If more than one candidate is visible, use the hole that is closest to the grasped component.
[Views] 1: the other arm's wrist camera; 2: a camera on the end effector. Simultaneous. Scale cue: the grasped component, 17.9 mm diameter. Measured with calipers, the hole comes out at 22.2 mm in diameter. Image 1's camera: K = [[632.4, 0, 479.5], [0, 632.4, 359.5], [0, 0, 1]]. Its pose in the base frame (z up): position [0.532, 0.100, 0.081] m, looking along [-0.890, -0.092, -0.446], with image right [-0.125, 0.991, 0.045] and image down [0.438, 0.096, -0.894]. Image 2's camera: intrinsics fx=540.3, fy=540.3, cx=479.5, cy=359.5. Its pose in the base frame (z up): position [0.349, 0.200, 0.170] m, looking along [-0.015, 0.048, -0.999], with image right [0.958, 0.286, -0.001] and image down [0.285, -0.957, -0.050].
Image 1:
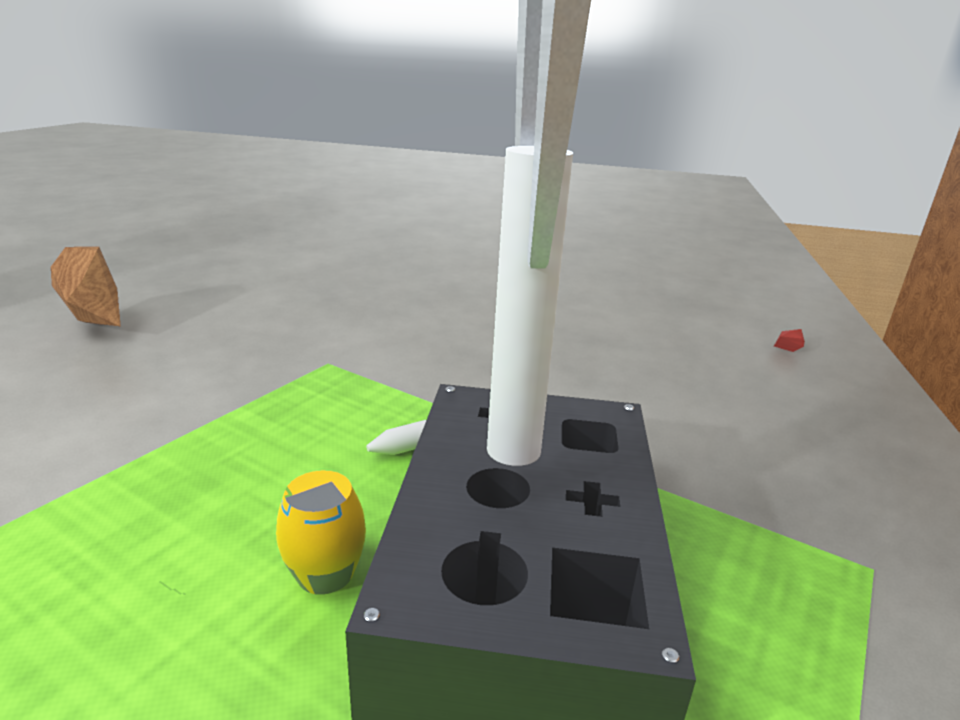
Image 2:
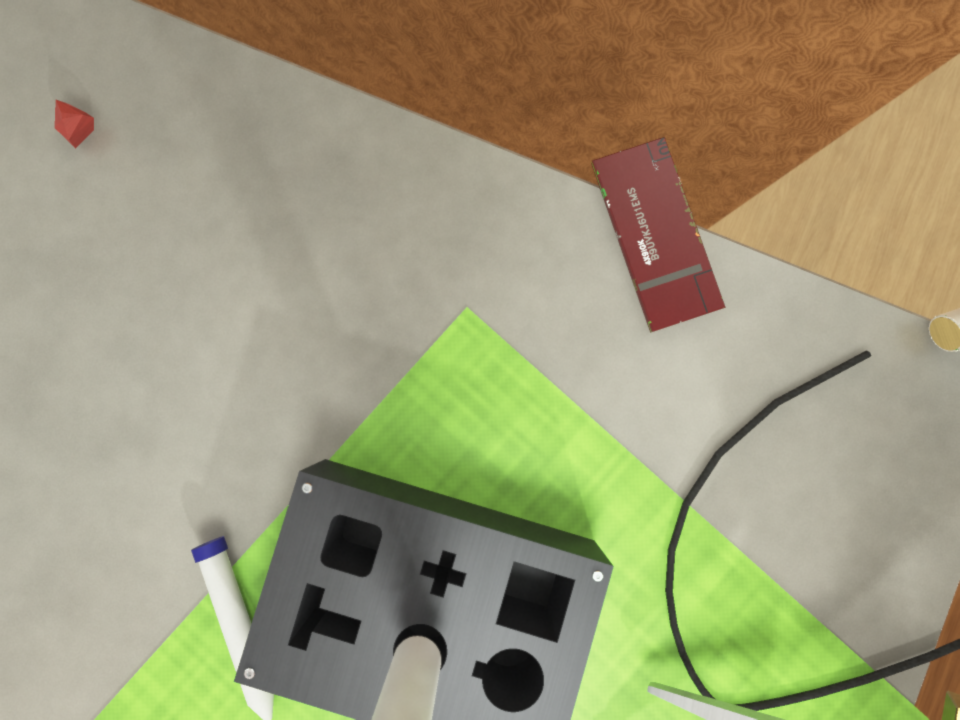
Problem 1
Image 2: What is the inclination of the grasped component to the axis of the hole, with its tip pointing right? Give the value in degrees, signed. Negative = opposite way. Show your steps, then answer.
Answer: Tip at (417, 660)
30 mm back along its center line: (405, 707)
If it were straight, that would be at (406, 707)
The difference has a component of 1.1 px left
At about 3.11 px/mm, that's 1.1 / 3.11 = 0.4 mm
Its rear end leans asin(0.4 / 30) = 1° that way, so its tip points right
Answer: 1
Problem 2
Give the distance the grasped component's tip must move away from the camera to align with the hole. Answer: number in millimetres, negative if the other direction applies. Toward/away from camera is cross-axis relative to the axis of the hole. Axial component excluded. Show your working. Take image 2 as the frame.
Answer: Image 2: tip at (417, 660), hole at (420, 651)
Image 1: tip at (513, 449), hole at (498, 487)
Let g be the gap along the axis, d the offset away from image 2's camera, and s the offset to the right in image 2
s ≈ -0.3 mm
In image 2 it looks 3.0 mm out along the axis: 0.44 g + 0.9 d = 3.0
In image 1 it looks 12.7 mm out along the axis: 0.79 g - 0.01 d - 0.61 s = 12.7
Solving: g = 15.8 mm, d = -4.4 mm
Answer: 4.4
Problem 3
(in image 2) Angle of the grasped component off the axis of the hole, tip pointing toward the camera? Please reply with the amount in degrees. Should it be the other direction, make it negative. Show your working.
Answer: If it were straight, the grasped component would be seen about 27° from end-on
It's seen about 27° from end-on
Its rear end leans 27 - 27 = 0°
Answer: 0
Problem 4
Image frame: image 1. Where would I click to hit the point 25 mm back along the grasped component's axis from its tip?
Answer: (519, 383)
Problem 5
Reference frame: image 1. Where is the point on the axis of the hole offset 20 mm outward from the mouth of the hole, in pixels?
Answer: (501, 438)
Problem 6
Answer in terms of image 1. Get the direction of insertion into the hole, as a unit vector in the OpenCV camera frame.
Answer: [-0.04, 0.89, 0.45]
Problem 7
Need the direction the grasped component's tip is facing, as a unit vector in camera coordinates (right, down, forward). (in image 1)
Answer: [-0.05, 0.90, 0.44]
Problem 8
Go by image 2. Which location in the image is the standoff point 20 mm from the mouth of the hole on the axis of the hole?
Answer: (414, 678)
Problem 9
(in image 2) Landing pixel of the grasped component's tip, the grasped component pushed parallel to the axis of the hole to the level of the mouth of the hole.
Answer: (421, 640)
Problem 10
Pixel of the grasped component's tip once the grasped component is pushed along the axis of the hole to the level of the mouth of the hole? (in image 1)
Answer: (510, 487)
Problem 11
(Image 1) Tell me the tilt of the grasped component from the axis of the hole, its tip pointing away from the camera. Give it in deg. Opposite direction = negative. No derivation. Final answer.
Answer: -1
